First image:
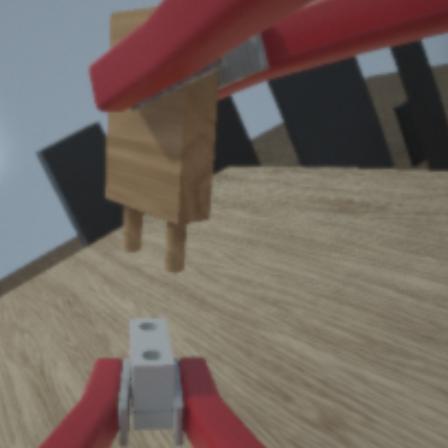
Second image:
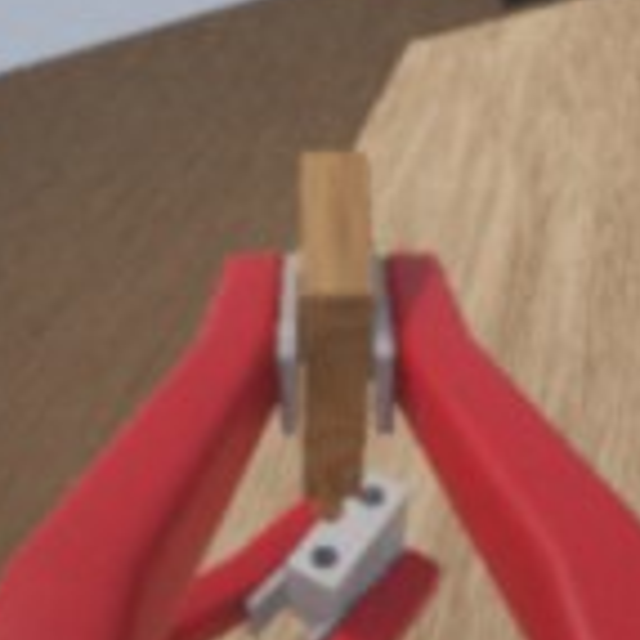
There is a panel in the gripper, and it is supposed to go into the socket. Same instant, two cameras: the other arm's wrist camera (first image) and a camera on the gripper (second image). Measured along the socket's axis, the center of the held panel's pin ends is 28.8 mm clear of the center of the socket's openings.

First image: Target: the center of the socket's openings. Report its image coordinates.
[150, 340]
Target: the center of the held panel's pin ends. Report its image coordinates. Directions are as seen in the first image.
[152, 259]
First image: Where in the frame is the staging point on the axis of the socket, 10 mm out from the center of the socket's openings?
[150, 310]
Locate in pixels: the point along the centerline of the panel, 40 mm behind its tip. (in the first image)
[158, 113]
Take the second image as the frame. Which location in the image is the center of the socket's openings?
[349, 526]
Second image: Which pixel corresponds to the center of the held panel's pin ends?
[329, 472]
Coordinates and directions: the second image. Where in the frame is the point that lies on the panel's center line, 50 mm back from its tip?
[334, 296]
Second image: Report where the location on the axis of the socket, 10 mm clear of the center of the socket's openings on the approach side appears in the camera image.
[349, 500]
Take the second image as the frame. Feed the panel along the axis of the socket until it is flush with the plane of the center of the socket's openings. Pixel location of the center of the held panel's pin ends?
[330, 550]
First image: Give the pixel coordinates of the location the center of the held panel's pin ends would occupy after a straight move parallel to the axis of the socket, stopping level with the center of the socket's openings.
[152, 351]
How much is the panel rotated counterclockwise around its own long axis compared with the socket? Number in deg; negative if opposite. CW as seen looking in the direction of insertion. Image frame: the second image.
33
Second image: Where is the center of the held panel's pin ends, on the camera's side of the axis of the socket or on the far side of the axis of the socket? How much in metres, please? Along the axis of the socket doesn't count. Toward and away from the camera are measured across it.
Camera's side, 0.006 m
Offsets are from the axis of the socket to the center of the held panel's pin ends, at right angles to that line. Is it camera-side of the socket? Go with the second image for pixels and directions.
Yes.
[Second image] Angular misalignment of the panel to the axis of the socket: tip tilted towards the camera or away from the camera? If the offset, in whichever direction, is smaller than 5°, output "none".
none
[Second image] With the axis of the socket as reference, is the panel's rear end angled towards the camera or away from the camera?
Towards
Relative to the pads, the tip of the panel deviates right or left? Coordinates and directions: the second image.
Left
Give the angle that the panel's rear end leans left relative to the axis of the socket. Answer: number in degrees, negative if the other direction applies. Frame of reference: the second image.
-1
